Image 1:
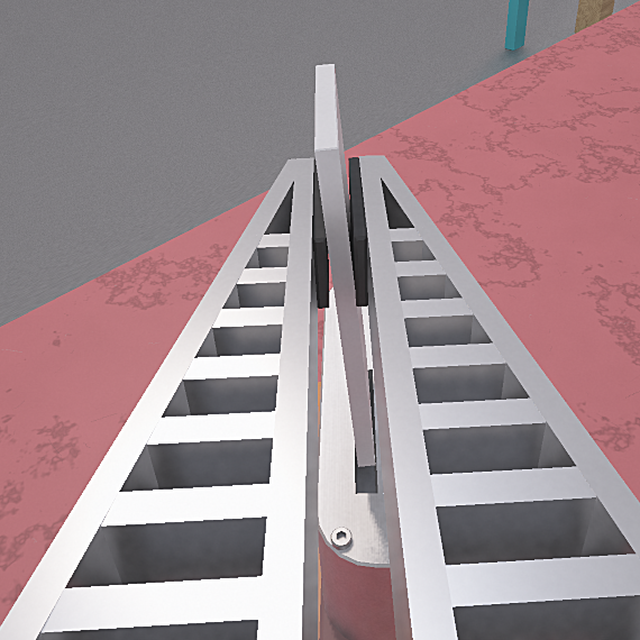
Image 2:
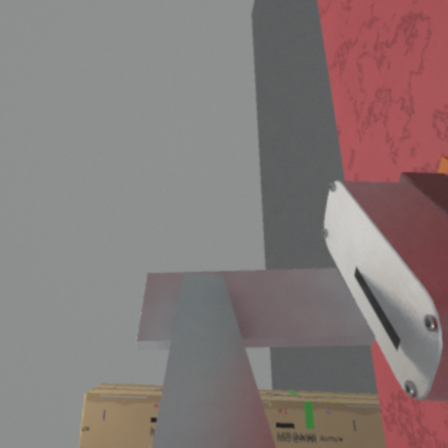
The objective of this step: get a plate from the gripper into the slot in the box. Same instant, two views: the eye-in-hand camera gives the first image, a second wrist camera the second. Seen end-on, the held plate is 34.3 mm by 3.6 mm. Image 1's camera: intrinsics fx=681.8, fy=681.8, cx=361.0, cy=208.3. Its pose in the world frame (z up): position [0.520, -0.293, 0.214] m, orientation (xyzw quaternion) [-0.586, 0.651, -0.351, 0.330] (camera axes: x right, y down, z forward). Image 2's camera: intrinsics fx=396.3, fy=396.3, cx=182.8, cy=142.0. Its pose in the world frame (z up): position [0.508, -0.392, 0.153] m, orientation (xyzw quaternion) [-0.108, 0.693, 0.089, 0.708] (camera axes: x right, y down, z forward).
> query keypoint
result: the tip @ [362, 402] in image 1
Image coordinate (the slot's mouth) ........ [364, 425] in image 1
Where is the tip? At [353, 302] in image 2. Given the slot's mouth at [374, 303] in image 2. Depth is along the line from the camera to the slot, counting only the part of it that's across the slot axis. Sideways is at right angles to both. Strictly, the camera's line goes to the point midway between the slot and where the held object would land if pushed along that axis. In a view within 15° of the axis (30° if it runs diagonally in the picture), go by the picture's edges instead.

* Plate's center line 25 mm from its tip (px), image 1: [352, 320]
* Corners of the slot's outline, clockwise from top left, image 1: [353, 370], [372, 369], [377, 493], [355, 493]
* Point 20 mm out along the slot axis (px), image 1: [363, 363]
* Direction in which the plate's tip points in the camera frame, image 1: [0.08, 0.83, 0.54]
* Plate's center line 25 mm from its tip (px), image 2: [281, 303]
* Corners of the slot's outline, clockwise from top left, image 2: [356, 265], [400, 339], [397, 351], [354, 275]
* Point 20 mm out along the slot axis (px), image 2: [316, 301]
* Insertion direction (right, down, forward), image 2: [1.00, 0.03, -0.02]
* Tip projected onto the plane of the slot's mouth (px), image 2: [373, 302]
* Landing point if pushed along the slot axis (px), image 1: [363, 422]
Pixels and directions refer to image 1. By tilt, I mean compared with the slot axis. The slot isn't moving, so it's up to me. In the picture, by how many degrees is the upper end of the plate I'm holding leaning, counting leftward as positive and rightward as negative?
4°
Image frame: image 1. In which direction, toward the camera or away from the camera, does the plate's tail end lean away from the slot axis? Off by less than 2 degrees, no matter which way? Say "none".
none
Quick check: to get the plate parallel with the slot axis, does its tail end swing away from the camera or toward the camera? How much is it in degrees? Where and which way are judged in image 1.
1 degree away
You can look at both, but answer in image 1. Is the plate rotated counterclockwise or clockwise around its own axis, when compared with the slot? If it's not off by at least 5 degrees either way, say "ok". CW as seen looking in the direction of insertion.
ok
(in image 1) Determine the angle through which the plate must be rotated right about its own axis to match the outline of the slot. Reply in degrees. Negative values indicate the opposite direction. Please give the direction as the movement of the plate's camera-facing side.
-2
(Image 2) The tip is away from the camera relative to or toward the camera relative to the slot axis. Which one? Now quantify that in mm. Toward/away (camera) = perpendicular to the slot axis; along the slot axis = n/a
1 mm away
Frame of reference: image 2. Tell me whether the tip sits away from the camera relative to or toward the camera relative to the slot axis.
Away
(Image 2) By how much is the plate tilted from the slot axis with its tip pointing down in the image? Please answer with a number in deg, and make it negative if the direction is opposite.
-3
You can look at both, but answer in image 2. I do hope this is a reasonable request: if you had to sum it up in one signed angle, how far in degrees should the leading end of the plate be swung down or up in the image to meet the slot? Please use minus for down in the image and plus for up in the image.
-3°
